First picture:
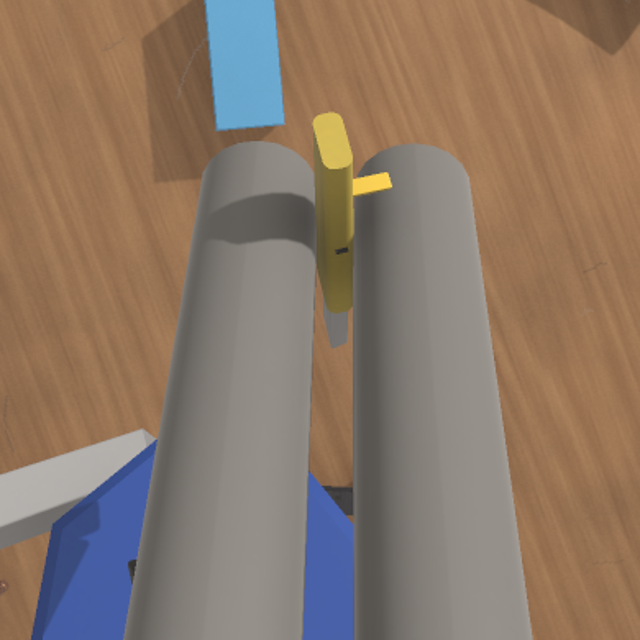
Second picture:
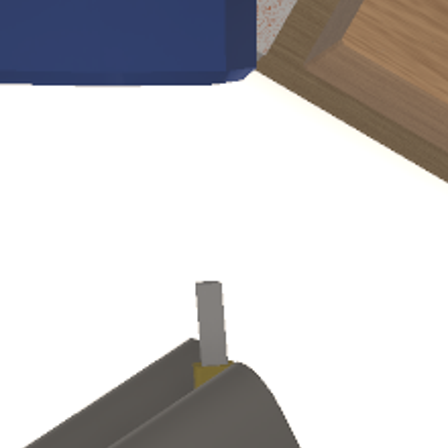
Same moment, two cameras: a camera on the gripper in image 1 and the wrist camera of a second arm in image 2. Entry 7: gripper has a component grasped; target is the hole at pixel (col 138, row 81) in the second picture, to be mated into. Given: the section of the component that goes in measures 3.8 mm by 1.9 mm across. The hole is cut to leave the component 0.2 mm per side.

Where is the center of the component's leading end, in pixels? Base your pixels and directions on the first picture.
(336,330)
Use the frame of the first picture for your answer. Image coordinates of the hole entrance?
(140,576)
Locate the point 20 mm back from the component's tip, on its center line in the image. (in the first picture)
(334,244)
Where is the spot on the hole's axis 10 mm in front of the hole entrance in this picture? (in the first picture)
(129,562)
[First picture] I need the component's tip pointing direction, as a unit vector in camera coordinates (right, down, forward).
[0.01, 0.58, 0.82]
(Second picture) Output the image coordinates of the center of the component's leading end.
(207,282)
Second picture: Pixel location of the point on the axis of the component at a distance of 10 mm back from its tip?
(213,353)
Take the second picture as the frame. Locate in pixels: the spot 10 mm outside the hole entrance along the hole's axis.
(139,163)
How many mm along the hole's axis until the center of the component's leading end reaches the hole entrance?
29.5 mm
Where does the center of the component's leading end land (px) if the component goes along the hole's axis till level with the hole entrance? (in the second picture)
(204,74)
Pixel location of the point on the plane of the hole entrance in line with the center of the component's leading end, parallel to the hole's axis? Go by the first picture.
(334,407)
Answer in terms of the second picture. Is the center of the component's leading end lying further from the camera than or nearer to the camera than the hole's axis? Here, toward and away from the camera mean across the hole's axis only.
further
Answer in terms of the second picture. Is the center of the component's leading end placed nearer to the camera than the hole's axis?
no
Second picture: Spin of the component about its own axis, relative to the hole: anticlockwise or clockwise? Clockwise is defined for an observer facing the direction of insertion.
clockwise
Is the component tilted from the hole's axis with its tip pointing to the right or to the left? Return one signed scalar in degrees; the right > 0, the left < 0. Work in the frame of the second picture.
-4
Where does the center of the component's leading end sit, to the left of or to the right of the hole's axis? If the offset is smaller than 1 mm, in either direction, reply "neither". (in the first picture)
right
